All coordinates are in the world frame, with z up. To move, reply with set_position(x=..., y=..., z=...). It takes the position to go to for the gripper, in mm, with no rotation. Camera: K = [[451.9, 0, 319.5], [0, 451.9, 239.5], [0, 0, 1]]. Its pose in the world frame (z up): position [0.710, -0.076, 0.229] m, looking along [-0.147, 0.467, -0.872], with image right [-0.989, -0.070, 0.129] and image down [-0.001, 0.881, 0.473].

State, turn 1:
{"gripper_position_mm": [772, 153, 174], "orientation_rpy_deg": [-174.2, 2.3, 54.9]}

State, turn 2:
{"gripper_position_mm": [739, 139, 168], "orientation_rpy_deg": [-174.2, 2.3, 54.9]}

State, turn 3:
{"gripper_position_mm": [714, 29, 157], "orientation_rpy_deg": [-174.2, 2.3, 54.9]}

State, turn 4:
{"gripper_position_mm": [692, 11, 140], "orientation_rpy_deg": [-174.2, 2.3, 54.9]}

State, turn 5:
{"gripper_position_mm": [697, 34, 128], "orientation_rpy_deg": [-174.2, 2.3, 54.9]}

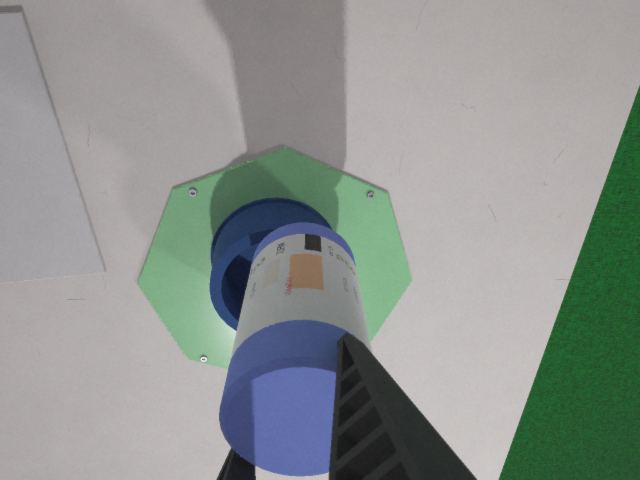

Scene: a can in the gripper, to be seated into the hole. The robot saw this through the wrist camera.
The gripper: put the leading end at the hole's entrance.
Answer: set_position(x=708, y=52, z=119)

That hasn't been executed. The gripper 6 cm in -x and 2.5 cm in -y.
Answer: set_position(x=637, y=9, z=128)
